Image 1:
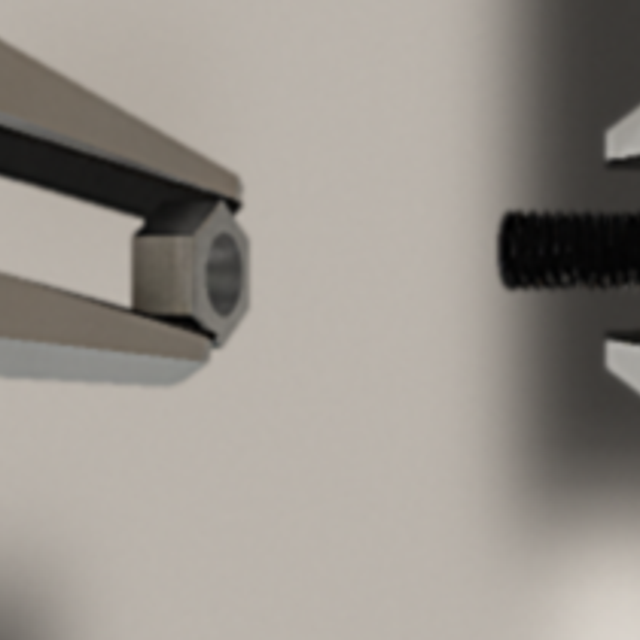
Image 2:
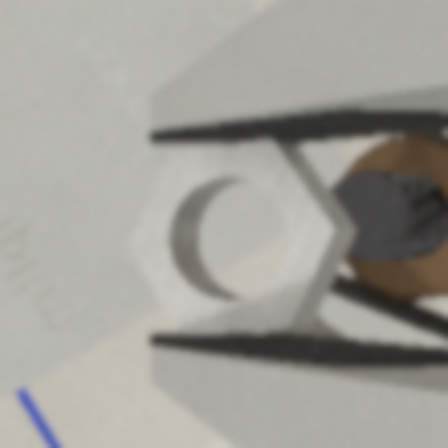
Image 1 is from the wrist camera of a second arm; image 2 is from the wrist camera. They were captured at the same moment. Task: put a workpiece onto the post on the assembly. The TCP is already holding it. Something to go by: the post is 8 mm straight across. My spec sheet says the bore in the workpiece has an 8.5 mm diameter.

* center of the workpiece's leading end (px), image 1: (224, 274)
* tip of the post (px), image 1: (506, 250)
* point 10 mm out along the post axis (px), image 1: (405, 250)
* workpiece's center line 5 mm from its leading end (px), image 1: (178, 274)
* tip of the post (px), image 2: (366, 215)
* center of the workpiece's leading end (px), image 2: (255, 238)
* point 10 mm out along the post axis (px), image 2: (337, 213)
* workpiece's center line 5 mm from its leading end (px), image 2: (235, 238)
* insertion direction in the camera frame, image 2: [0.41, 0.00, 0.91]
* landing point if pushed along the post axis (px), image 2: (350, 239)
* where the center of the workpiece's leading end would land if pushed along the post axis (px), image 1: (507, 275)
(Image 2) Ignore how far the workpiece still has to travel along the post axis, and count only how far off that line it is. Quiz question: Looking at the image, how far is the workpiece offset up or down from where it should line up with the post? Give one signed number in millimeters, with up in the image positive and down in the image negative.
-2.0 mm
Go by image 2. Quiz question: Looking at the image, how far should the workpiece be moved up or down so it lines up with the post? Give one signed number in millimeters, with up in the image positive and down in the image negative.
+2.0 mm
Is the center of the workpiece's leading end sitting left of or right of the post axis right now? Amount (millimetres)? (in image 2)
left, 1.3 mm
